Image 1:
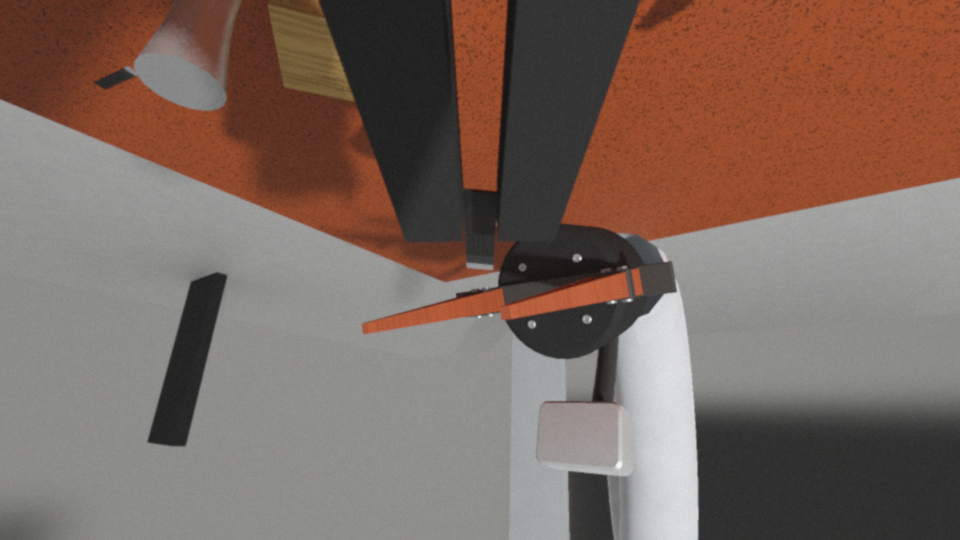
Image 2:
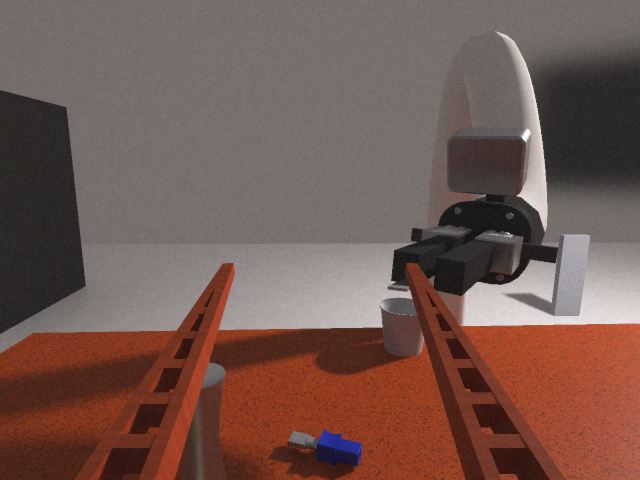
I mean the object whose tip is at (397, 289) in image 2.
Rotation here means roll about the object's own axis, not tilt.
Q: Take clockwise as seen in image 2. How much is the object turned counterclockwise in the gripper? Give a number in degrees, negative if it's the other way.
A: 6.2
